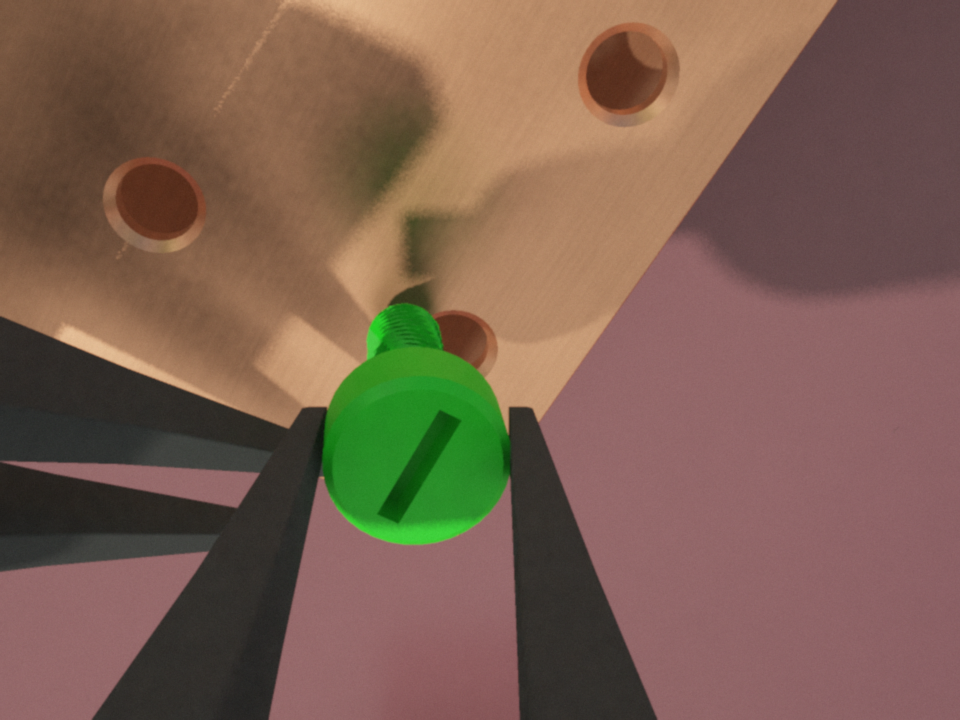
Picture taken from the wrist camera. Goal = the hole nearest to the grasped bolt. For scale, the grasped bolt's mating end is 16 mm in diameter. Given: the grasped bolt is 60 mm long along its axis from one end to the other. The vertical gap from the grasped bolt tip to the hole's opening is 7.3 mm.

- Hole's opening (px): [452, 351]
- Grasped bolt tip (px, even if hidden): [403, 336]
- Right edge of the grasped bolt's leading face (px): [437, 334]
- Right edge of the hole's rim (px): [489, 348]
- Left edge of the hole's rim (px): [416, 353]
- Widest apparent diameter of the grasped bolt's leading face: 67 px
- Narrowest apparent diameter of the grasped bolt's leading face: 63 px
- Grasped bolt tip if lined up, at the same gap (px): [454, 366]
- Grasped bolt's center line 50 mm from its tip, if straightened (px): [405, 469]
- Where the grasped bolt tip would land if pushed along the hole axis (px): [403, 321]
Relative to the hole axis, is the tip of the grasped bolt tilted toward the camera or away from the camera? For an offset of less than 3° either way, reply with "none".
Away
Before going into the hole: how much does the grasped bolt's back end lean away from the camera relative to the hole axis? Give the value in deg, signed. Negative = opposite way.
-6
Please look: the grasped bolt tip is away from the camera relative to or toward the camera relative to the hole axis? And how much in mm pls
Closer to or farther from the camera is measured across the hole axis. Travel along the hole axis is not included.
Toward, 8 mm
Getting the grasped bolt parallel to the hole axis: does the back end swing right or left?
Left
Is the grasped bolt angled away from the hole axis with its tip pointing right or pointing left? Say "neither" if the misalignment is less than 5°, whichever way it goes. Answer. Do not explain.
neither
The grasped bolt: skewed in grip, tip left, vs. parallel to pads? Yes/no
Yes
